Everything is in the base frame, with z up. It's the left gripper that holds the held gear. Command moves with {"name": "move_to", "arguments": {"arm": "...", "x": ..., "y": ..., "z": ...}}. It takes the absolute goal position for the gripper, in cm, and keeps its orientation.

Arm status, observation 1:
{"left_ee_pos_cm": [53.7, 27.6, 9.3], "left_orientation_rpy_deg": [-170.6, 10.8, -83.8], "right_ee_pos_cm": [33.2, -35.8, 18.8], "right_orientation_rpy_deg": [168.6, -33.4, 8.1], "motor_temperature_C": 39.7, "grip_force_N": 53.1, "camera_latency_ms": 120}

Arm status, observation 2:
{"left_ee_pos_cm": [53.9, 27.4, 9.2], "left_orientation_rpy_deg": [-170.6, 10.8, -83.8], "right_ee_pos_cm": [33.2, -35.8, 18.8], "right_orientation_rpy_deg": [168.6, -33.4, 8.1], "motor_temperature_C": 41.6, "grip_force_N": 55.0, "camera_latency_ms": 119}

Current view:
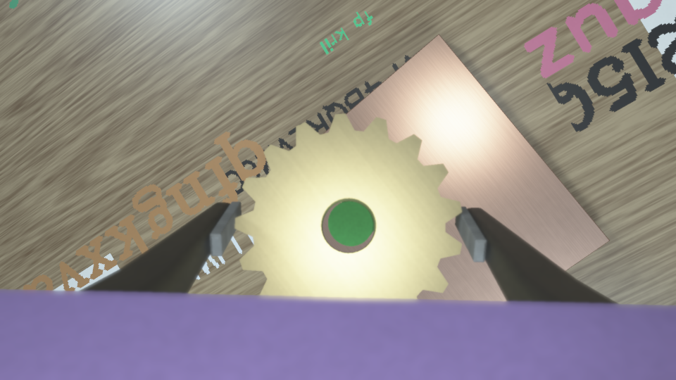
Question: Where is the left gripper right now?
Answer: [53.9, 27.4, 9.2]
